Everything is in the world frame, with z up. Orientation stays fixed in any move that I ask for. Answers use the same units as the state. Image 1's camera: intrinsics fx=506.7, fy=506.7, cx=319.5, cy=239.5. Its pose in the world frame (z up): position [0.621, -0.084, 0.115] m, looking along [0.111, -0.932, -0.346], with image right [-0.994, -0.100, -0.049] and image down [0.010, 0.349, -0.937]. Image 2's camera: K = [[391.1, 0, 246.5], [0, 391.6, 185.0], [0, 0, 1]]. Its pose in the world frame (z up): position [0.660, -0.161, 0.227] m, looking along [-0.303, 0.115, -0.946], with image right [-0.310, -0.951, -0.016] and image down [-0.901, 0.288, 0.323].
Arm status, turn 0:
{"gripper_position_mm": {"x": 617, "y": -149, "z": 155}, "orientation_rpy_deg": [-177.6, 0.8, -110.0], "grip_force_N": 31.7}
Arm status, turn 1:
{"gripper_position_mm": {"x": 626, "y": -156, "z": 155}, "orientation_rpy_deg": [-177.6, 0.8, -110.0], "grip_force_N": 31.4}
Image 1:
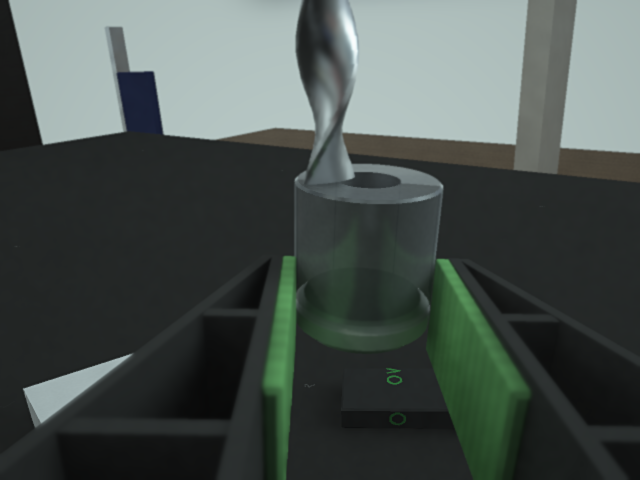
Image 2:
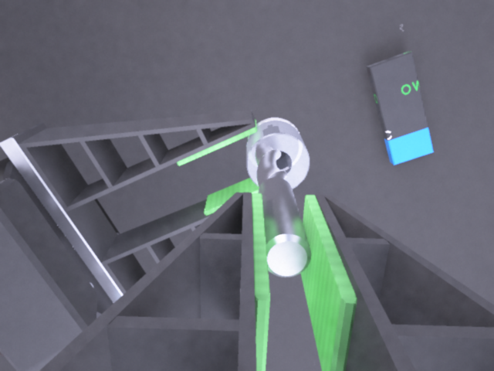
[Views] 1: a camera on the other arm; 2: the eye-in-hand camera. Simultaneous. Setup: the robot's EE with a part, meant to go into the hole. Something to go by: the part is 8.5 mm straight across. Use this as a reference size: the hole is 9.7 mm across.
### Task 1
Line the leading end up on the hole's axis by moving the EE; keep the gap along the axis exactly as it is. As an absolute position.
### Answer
{"x": 620, "y": -158, "z": 155}
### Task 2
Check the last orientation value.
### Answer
[-177.6, 0.8, -110.0]
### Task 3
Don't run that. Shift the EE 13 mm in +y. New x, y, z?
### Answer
{"x": 626, "y": -143, "z": 155}
